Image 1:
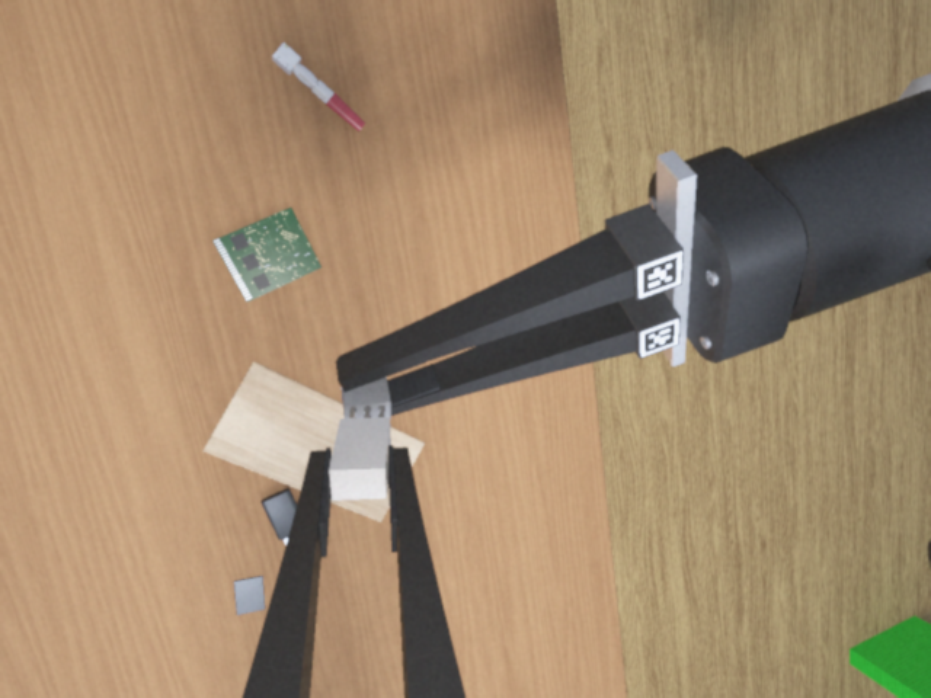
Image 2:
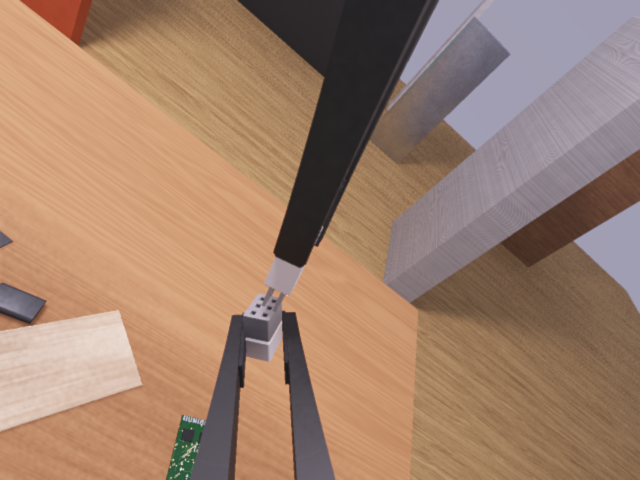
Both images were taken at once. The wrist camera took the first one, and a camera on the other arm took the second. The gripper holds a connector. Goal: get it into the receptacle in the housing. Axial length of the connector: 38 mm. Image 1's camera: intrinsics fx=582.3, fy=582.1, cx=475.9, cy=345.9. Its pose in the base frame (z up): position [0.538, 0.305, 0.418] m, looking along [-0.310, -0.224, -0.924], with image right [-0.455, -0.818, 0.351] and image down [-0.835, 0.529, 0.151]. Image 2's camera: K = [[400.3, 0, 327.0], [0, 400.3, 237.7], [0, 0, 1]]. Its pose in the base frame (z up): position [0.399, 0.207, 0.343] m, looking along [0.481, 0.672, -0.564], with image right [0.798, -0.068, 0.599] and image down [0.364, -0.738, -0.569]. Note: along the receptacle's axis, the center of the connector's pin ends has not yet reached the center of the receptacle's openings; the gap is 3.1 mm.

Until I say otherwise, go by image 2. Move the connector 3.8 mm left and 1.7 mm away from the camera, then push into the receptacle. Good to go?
No. Swing the connector's rear end 22° left and 3° toward the camera, pivoting on its tip. Turn it 3° clockwise, as seen from its rear end. Then make that move, and slide it straight in.
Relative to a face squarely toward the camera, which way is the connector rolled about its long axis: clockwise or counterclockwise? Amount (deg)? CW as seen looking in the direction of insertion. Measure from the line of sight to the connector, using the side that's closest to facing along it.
4° clockwise
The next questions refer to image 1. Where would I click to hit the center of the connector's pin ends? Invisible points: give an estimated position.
[368, 413]
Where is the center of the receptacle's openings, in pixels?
[367, 414]
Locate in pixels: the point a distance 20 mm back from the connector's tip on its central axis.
[363, 448]
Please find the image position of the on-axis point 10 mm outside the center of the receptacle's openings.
[370, 436]
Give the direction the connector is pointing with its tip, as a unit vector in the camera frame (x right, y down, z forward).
[-0.08, -0.46, 0.89]
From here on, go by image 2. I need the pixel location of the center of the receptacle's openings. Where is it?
[263, 306]
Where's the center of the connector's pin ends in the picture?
[272, 302]
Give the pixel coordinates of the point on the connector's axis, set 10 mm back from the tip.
[281, 283]
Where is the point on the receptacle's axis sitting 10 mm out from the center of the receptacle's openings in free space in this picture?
[262, 287]
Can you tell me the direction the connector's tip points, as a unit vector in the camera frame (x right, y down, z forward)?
[-0.41, 0.85, 0.33]
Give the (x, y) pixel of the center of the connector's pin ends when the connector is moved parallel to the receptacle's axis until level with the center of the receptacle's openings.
[272, 308]
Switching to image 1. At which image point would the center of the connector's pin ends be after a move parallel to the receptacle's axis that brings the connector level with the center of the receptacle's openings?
[367, 406]
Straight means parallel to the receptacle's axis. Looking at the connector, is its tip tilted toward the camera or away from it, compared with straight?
away
